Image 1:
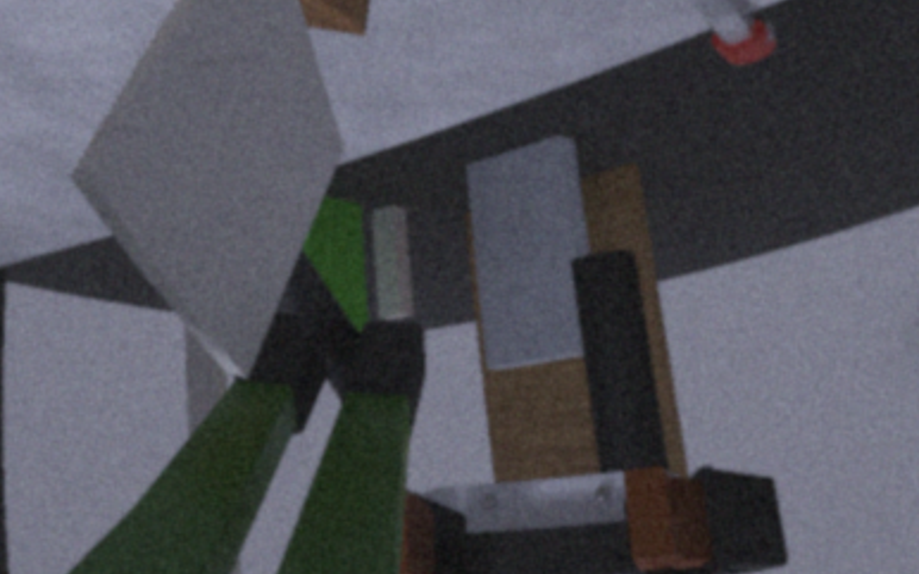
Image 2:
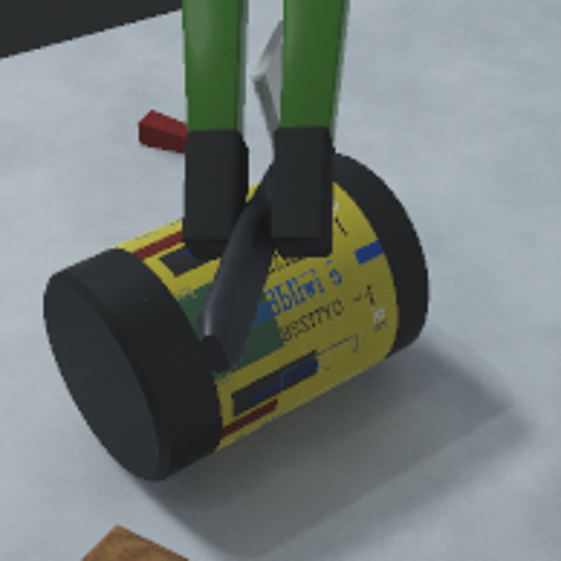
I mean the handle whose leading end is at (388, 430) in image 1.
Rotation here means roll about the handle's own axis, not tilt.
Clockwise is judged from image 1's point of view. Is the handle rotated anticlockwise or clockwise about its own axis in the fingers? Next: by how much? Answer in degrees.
Clockwise, 13°
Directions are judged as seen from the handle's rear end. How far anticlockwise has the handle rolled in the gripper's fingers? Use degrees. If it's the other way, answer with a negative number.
-13
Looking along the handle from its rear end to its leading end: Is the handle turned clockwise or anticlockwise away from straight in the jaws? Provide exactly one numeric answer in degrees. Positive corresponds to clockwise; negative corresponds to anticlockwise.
13
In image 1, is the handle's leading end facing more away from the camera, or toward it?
Away
